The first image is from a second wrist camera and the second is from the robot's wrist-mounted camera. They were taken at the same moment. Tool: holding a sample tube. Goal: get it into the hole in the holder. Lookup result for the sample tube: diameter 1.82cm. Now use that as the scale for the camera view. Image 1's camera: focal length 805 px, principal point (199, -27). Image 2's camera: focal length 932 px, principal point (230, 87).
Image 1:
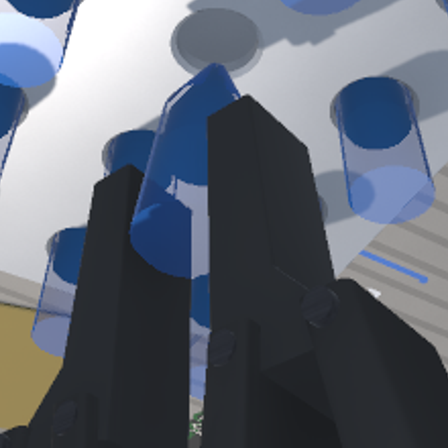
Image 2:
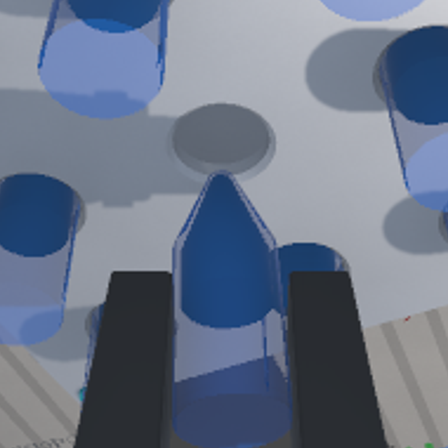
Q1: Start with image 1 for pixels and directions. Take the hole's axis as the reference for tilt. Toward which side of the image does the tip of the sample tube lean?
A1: Right
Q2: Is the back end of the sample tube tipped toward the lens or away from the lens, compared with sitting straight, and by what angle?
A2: Toward the lens, 4°
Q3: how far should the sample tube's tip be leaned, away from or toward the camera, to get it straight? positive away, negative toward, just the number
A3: -4°
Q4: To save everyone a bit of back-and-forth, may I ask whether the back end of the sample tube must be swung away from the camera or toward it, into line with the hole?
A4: Away
